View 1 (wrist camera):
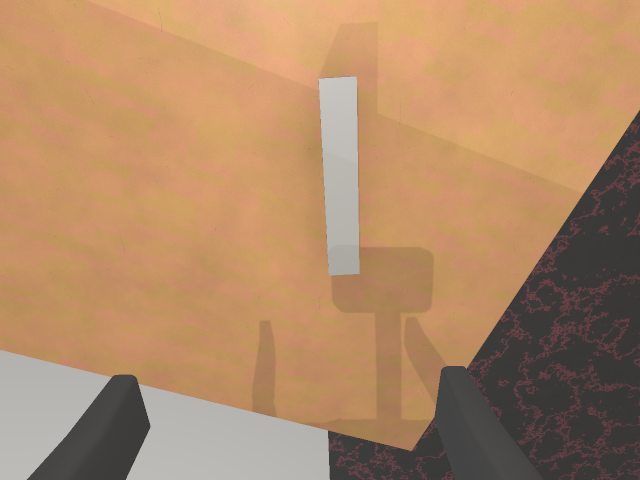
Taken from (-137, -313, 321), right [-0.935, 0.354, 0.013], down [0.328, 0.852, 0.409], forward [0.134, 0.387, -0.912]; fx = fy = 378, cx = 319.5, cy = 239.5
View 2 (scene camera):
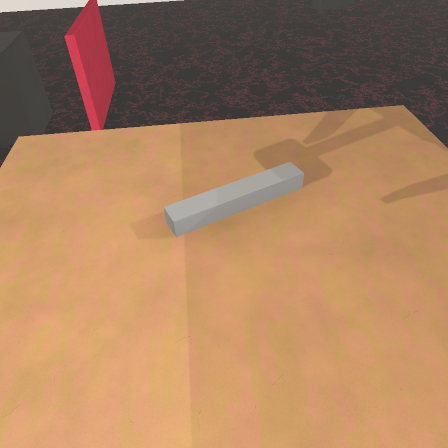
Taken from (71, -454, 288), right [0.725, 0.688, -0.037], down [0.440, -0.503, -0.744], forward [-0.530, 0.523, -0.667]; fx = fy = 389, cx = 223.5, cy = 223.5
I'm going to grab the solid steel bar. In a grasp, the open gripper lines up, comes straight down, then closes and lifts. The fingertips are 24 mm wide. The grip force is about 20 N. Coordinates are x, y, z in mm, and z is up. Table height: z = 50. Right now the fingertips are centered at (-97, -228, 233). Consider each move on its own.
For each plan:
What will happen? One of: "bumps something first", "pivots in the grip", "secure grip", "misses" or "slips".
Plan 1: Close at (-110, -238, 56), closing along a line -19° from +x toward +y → secure grip
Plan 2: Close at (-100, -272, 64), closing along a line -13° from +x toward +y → bumps something first
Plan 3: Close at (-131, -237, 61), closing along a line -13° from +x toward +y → secure grip
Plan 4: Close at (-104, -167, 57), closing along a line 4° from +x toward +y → slips
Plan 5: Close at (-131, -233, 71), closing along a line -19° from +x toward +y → misses
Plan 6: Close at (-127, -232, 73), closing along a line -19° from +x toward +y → misses
